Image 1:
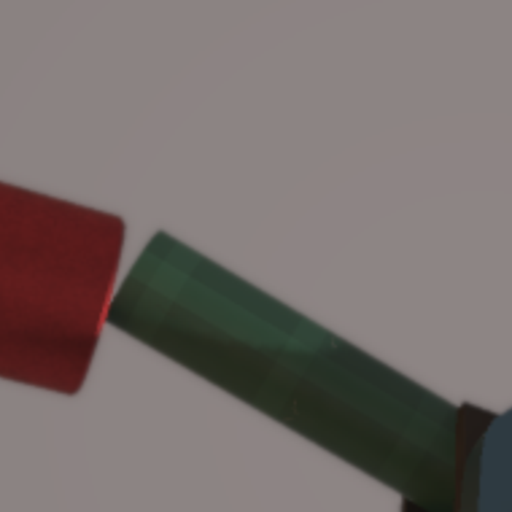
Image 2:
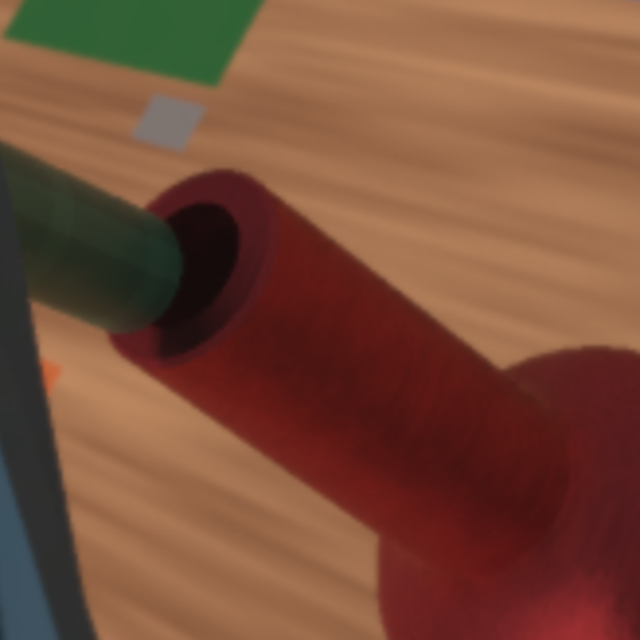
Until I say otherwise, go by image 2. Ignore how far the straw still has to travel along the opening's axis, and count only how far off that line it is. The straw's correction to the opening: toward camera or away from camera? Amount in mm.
Toward camera, 2 mm.
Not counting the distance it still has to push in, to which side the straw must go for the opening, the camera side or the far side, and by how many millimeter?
To the camera side, 2 mm.
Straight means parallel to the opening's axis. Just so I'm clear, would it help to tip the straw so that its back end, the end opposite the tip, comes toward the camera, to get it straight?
No
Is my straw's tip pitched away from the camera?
Yes.
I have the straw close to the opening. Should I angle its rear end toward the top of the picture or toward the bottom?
Top
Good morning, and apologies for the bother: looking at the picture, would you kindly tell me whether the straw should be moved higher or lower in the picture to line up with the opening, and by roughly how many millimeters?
Higher, by 2 mm
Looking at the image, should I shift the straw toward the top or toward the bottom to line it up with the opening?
Shift it toward the top of the image.
